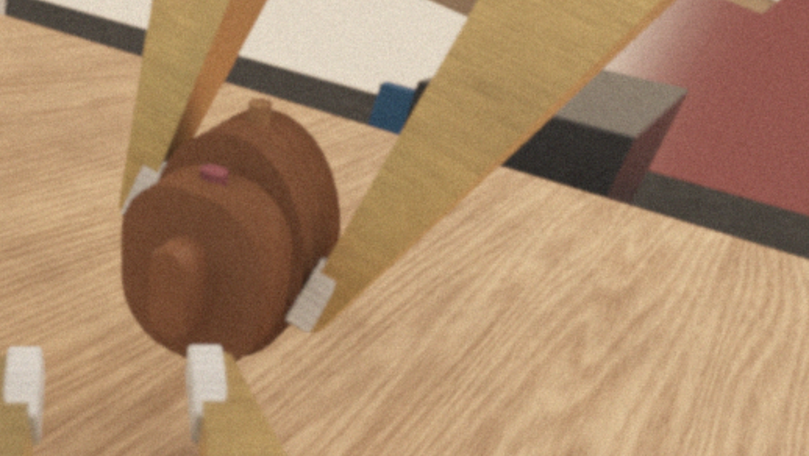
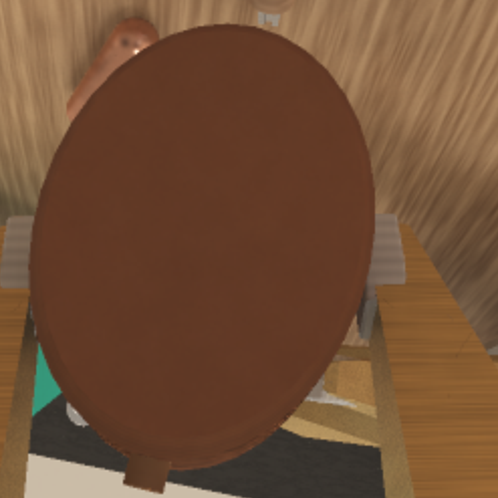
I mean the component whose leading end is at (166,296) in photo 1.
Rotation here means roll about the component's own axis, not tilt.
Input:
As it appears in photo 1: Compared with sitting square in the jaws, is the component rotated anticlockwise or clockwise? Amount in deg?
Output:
anticlockwise, 14°
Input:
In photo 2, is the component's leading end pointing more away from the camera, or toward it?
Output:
away
